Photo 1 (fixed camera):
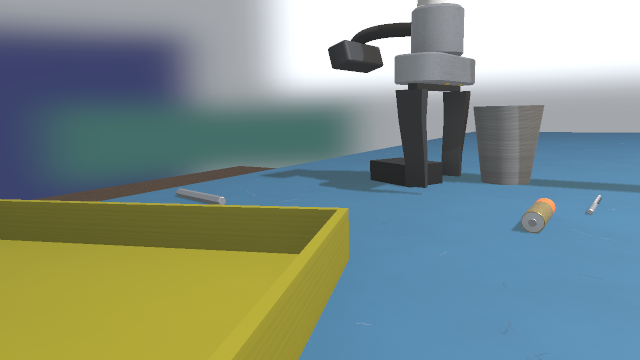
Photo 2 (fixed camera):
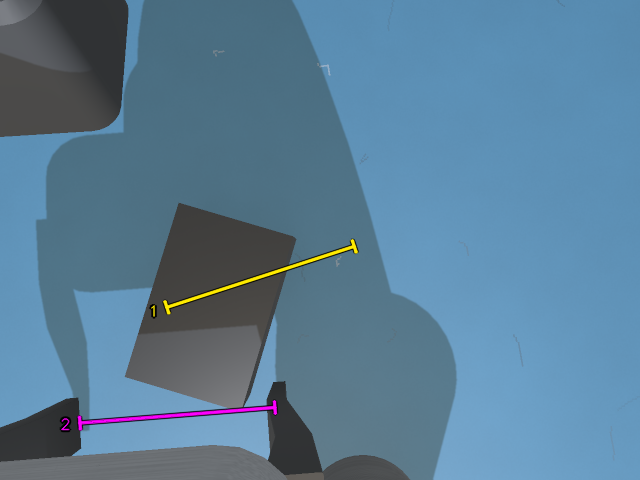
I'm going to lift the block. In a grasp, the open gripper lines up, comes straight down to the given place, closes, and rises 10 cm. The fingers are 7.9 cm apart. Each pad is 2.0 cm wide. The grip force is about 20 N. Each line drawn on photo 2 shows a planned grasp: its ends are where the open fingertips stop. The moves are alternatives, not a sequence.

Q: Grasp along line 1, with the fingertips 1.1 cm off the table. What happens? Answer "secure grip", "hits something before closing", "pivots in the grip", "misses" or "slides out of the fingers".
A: hits something before closing

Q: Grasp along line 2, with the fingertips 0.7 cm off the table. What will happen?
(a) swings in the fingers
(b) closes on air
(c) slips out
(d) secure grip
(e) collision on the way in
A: c

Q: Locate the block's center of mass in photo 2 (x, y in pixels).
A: [216, 303]
